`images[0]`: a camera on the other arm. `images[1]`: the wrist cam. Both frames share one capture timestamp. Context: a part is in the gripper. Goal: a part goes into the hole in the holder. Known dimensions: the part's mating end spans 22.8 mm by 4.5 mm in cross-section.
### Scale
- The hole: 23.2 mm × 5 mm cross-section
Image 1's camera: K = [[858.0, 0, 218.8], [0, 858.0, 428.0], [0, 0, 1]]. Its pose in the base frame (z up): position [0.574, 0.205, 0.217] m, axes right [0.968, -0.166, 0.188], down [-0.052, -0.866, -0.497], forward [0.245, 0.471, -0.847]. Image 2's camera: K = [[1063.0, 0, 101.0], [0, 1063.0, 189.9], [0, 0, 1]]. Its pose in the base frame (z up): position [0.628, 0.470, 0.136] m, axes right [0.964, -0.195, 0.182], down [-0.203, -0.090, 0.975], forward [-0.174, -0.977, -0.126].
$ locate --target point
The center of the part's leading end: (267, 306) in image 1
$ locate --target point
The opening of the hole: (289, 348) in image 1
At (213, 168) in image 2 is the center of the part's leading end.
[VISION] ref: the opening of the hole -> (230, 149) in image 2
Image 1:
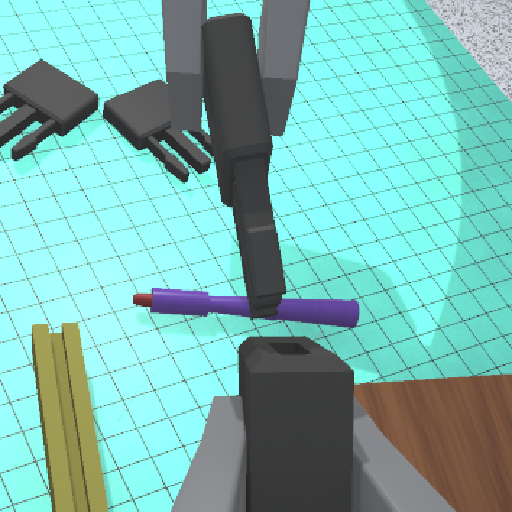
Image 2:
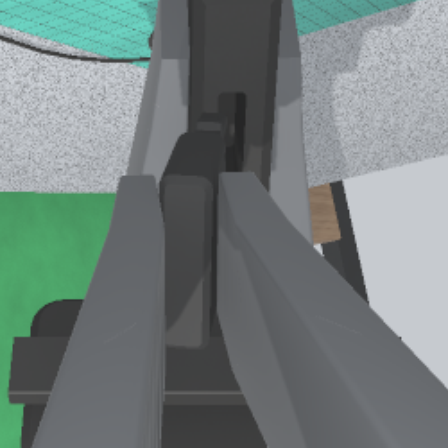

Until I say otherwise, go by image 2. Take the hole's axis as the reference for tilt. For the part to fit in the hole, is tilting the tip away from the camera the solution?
No
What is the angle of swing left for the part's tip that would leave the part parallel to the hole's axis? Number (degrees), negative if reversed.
7
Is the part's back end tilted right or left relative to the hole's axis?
left
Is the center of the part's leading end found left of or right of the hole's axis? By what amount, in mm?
left, 3.4 mm
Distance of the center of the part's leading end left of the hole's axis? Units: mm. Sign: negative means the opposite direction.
3.4
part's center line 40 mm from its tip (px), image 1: (225, 62)
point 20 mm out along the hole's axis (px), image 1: (289, 219)
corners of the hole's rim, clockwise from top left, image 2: (218, 92), (246, 92), (241, 202), (214, 202)
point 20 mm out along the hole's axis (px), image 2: (238, 212)
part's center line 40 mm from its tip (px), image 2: (184, 264)
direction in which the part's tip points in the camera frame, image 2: [0.20, -0.35, 0.91]
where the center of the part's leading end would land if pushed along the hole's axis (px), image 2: (211, 149)
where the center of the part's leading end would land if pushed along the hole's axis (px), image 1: (267, 348)
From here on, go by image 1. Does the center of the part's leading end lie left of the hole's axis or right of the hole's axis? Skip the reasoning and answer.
left
